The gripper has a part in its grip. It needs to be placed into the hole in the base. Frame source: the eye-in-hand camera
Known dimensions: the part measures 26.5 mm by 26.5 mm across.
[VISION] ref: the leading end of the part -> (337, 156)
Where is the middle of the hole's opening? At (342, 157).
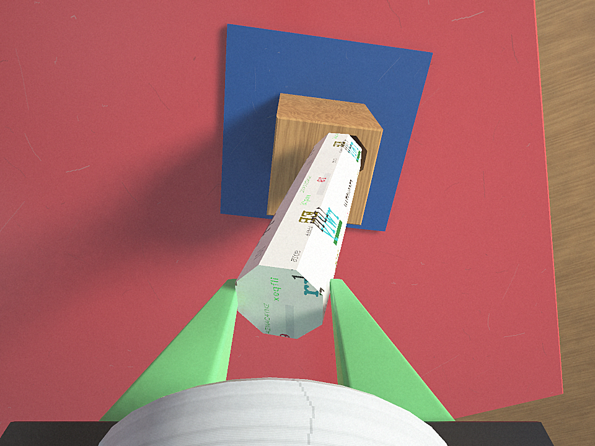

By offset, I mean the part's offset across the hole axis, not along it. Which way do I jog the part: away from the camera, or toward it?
away
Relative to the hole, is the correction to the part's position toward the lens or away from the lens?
Away from the lens
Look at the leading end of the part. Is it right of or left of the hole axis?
Left
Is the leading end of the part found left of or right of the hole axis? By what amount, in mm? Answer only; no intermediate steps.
Left, 2.4 mm
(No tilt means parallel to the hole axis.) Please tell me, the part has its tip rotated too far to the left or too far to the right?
Too far to the right.
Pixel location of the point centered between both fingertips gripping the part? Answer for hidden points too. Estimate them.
(285, 283)
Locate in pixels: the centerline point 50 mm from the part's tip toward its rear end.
(322, 193)
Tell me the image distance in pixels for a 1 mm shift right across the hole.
1.7
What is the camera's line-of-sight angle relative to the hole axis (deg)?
20.3°
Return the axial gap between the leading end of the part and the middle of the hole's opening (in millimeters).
9.4 mm
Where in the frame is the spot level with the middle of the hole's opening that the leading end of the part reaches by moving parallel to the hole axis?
(335, 151)
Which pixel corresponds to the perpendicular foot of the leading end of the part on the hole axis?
(343, 163)
